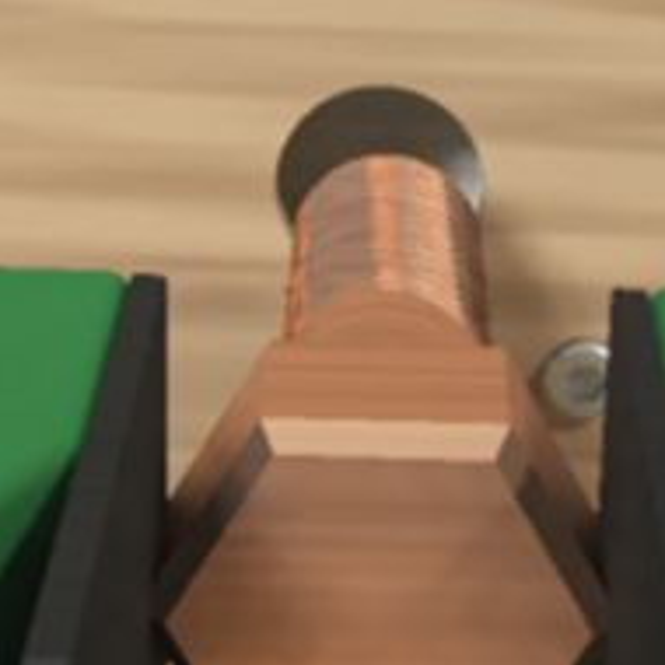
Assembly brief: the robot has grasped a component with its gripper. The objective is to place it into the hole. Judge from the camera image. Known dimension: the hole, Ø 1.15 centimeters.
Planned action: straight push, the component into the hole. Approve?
Yes. It's lined up and straight, so slide it straight in.
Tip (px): (386, 243)
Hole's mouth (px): (379, 187)
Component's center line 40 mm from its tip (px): (380, 566)
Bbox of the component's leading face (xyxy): [293, 154, 479, 331]
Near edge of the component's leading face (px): (389, 153)
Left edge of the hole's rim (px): (274, 183)
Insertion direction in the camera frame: [0.01, -0.37, 0.93]
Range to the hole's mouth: 15.8 cm
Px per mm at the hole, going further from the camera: 17.6
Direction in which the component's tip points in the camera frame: [0.00, -0.36, 0.93]

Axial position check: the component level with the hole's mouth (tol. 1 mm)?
No
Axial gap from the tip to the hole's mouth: 10.0 mm
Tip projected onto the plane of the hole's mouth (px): (388, 185)
